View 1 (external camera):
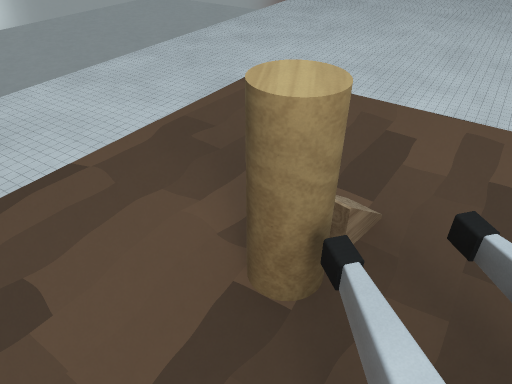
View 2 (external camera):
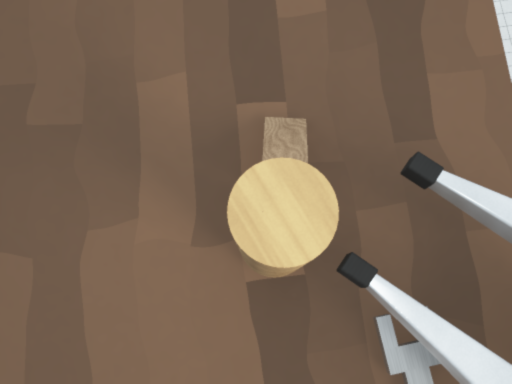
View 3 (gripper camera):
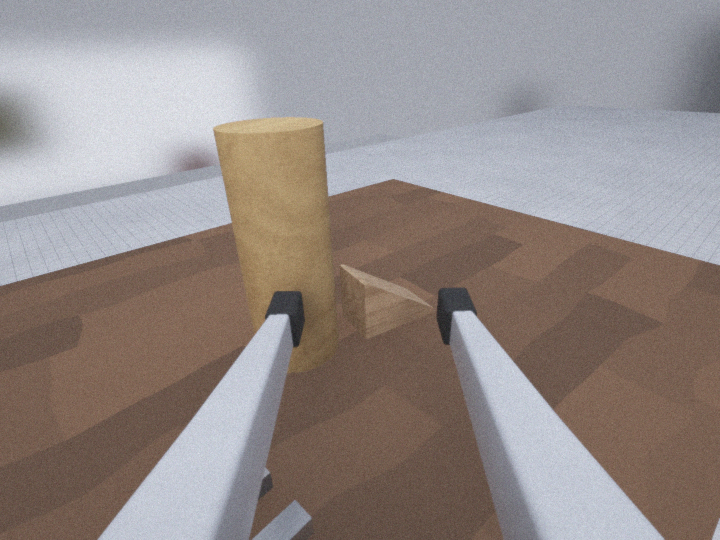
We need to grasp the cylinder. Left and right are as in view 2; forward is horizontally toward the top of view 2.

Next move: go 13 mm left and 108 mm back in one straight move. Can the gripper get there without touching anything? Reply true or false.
true
